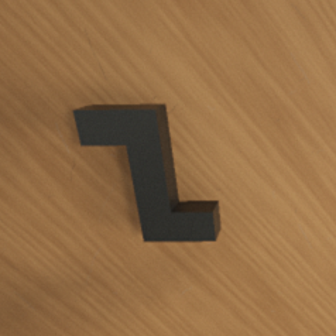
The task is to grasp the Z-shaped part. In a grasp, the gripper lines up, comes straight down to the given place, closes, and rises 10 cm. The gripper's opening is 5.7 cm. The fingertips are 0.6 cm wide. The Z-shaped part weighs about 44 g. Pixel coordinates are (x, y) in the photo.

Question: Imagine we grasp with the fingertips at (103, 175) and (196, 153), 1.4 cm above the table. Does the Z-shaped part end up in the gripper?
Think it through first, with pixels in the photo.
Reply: Way in: clear.
The fingers overlap it by 0.6 cm from their tips.
Width at the pads: 2.0 cm
Once gripped, the pads press on it about 10° from head-on.
Weight: about 44 g
Center of mass: (154, 175), 0.7 cm horizontally from the middle of where it's gripped
The pads can hold that.
Answer: Yes
